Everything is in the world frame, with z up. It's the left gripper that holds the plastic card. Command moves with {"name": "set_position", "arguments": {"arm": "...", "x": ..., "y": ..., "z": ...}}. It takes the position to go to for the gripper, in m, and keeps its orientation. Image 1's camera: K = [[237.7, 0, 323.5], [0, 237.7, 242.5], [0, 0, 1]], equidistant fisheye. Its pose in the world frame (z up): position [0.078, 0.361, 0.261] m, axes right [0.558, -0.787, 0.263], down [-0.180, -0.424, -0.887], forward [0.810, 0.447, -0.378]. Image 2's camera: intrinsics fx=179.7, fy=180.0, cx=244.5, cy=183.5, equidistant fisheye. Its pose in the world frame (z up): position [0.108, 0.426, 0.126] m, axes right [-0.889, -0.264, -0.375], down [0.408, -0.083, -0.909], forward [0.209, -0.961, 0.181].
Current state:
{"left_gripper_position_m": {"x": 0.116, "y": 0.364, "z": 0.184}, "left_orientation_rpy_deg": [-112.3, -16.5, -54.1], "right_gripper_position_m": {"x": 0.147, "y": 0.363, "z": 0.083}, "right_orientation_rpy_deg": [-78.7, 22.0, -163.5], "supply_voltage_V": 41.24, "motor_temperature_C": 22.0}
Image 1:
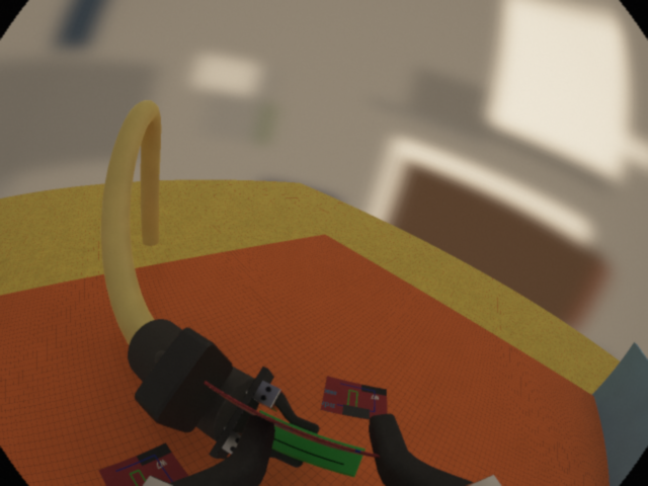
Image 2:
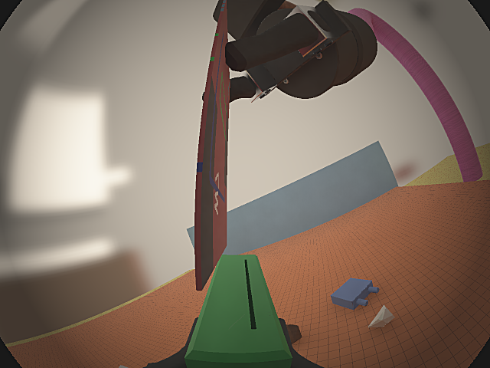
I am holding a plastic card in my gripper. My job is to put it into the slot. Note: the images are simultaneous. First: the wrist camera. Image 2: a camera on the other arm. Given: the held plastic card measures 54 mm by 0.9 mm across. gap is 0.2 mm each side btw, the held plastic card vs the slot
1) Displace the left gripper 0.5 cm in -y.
{"name": "set_position", "arguments": {"arm": "left", "x": 0.116, "y": 0.359, "z": 0.184}}
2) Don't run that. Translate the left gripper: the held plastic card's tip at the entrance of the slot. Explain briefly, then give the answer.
Now at {"x": 0.116, "y": 0.364, "z": 0.184}
Move by {"x": 0.001, "y": -0.014, "z": -0.015}
x: 0.116 + 0.001 = 0.117
y: 0.364 - 0.014 = 0.350
z: 0.184 - 0.015 = 0.169
Answer: {"name": "set_position", "arguments": {"arm": "left", "x": 0.117, "y": 0.350, "z": 0.169}}
